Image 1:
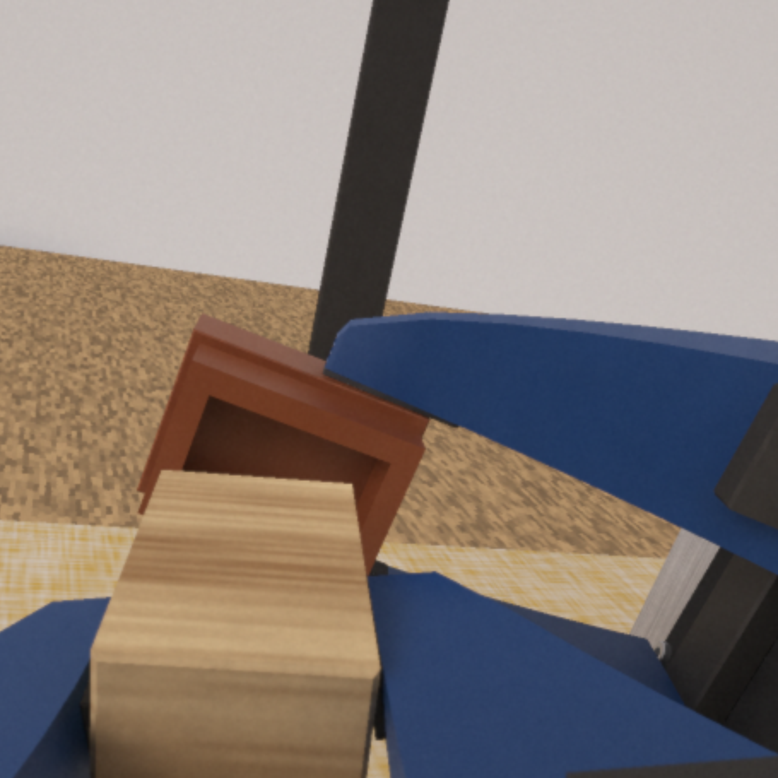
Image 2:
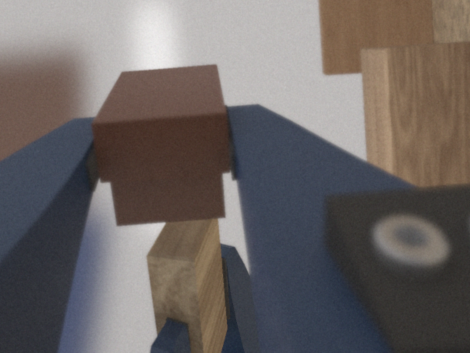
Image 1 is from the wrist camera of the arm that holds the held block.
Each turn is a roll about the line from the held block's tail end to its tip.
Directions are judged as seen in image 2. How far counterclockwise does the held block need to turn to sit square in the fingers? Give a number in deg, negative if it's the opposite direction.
-9
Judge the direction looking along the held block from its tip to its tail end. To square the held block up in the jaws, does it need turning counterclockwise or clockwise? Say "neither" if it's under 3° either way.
clockwise
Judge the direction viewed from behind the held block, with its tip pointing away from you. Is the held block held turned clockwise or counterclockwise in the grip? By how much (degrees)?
clockwise, 9°
